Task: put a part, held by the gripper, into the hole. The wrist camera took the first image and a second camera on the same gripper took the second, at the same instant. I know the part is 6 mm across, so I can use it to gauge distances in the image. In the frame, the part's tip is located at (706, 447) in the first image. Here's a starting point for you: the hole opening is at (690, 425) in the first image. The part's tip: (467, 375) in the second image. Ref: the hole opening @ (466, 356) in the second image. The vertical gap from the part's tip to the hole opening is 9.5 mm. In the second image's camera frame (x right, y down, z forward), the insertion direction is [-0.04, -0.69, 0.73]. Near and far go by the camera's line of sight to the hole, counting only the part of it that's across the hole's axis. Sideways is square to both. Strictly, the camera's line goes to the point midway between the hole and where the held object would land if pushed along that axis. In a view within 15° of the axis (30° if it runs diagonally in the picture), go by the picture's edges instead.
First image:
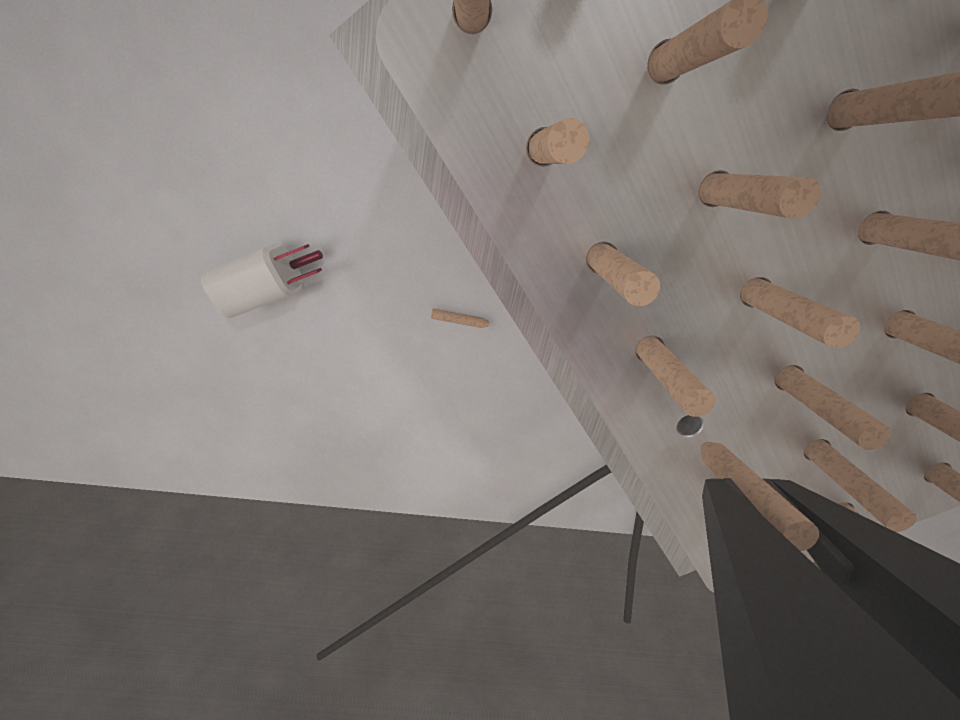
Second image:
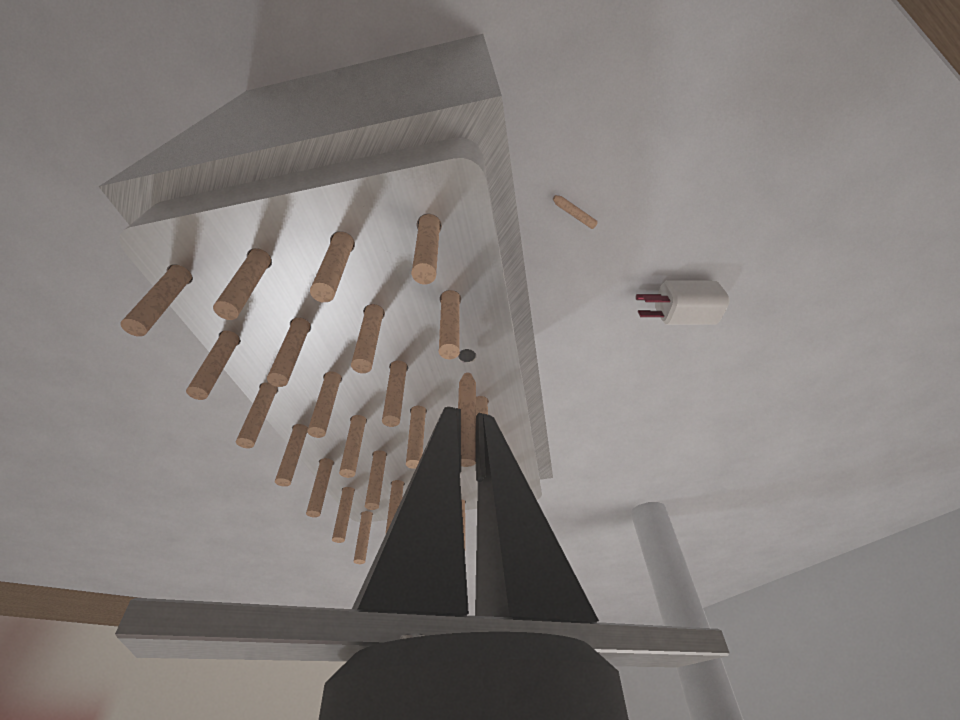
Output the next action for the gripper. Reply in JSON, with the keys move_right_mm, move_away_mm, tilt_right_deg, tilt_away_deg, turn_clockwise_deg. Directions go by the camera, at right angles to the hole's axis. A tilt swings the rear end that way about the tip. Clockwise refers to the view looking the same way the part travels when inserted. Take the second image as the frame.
{"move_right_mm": -0.1, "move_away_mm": -0.2, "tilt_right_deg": 2, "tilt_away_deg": -9, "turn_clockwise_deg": 0}

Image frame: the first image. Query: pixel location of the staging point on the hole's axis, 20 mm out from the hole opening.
(730, 476)

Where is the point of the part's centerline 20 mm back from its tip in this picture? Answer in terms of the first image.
(755, 493)

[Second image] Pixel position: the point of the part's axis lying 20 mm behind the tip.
(466, 425)

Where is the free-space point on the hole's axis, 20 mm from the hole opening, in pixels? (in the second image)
(467, 396)

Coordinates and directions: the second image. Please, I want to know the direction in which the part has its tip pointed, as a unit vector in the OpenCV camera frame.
[0.00, -0.80, 0.61]

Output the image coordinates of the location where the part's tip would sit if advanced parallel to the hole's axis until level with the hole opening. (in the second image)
(467, 356)

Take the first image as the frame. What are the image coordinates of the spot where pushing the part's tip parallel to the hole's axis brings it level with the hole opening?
(689, 425)
